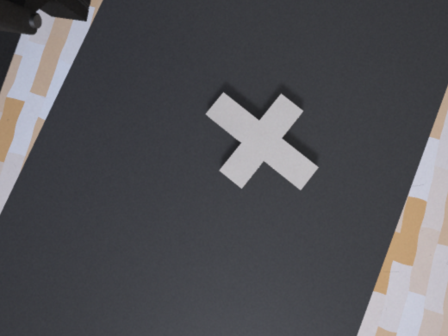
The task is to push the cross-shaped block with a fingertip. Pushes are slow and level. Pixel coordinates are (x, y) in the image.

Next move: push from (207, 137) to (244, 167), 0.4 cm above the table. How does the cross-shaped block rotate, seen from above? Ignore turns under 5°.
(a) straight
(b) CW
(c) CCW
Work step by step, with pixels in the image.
In the image, it goes mostly right.
The center of mass is at (261, 141).
The push's line passes below the center of mass.
Pushing right, below the center of mass, turns it counterclockwise.
Answer: c
